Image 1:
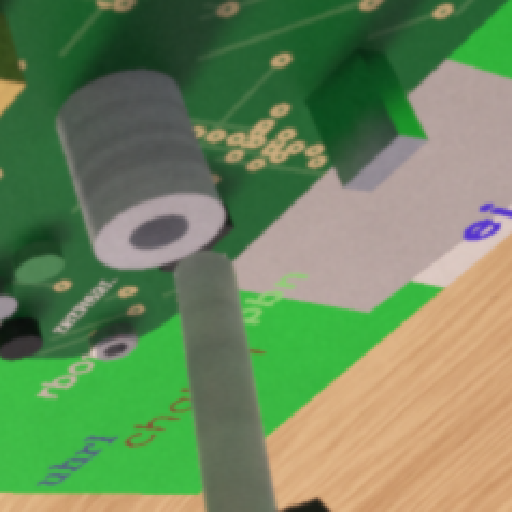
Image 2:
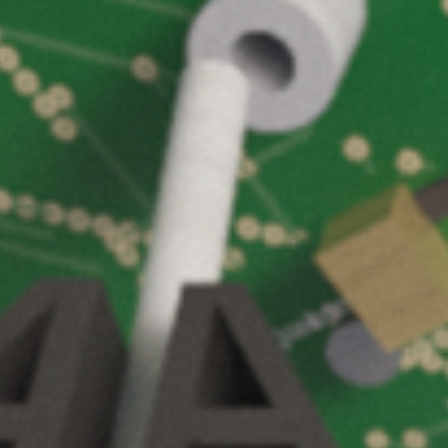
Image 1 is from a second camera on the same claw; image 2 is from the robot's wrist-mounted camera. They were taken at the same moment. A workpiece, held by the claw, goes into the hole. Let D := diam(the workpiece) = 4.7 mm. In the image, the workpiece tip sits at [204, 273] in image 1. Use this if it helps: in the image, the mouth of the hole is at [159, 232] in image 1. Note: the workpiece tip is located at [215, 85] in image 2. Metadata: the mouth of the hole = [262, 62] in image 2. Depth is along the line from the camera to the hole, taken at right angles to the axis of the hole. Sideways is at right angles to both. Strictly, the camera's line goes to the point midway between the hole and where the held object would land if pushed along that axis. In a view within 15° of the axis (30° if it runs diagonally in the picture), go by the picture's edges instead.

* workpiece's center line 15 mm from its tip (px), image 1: [230, 439]
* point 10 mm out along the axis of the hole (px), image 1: [200, 352]
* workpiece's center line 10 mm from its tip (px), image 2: [196, 192]
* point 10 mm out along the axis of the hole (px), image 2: [229, 121]
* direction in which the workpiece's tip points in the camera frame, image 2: [0.01, -0.85, 0.53]
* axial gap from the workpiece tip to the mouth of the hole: 5 mm
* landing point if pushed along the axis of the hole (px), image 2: [230, 59]
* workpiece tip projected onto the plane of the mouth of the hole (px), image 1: [186, 220]

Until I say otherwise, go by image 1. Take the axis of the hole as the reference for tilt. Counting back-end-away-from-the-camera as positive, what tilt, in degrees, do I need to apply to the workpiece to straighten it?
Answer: 20 degrees

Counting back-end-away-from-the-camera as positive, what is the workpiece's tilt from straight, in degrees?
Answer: -20 degrees

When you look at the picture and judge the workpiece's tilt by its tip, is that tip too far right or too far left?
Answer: The tip is too far right.

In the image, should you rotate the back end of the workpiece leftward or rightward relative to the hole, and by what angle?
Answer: Rightward, 8°

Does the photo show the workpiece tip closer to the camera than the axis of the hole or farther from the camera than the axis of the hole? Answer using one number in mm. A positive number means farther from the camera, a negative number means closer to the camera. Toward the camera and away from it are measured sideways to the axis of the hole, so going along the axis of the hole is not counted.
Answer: 0
